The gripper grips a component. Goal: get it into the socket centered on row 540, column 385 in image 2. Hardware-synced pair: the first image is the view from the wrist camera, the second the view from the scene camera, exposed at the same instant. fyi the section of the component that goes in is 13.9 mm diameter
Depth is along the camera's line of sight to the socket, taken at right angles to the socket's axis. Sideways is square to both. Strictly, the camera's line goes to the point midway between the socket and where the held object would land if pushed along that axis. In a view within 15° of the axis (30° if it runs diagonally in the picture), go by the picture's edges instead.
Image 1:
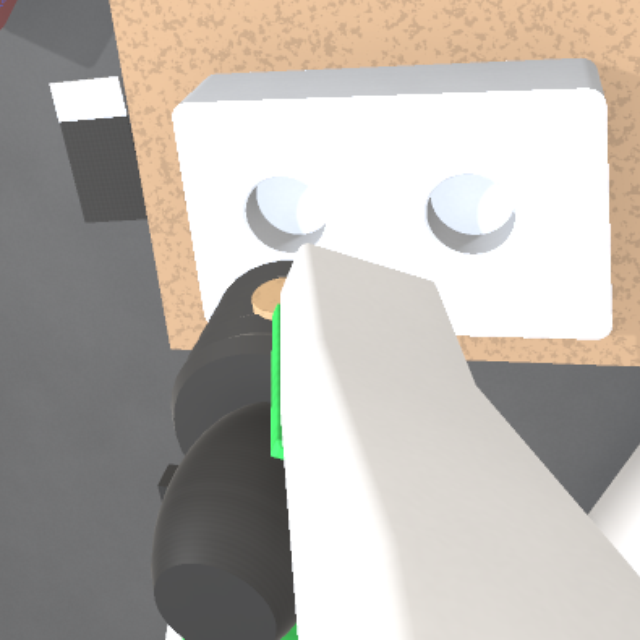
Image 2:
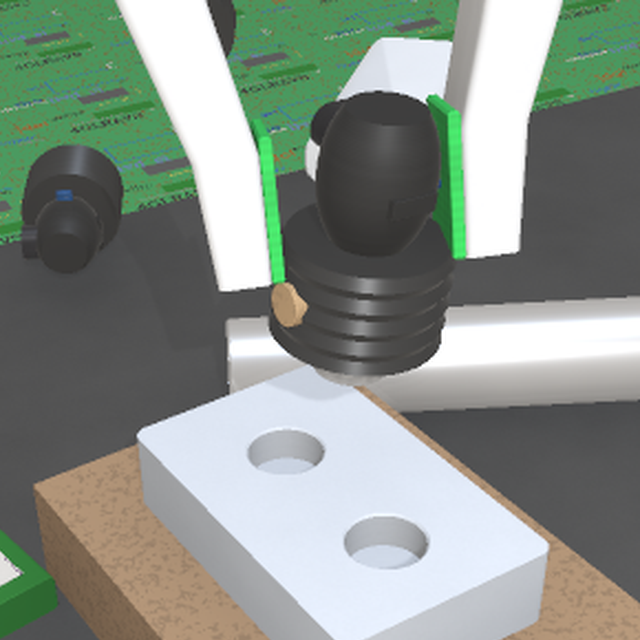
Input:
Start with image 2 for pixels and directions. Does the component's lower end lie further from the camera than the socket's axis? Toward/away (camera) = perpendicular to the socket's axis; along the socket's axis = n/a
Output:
Yes

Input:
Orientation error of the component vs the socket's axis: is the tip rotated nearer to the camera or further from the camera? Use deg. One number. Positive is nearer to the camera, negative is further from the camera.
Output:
1

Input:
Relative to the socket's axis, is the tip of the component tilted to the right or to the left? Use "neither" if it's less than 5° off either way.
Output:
Left

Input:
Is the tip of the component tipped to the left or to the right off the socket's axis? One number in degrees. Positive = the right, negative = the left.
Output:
-6

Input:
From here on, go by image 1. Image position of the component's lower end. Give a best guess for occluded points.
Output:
(327, 315)

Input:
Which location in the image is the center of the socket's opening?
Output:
(284, 216)

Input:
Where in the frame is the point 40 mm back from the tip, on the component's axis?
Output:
(240, 544)

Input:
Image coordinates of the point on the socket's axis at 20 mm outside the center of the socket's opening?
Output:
(255, 271)

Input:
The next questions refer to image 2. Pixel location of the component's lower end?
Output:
(349, 365)

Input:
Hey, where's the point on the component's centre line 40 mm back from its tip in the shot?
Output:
(380, 156)

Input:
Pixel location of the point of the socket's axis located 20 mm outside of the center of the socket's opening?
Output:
(389, 454)

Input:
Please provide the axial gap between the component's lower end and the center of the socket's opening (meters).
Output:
0.0305 m

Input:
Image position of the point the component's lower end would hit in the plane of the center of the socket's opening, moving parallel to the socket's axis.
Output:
(346, 498)

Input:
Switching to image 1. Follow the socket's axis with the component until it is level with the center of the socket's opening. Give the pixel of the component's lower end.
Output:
(361, 222)

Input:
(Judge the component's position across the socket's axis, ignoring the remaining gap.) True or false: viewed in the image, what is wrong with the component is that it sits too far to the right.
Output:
True
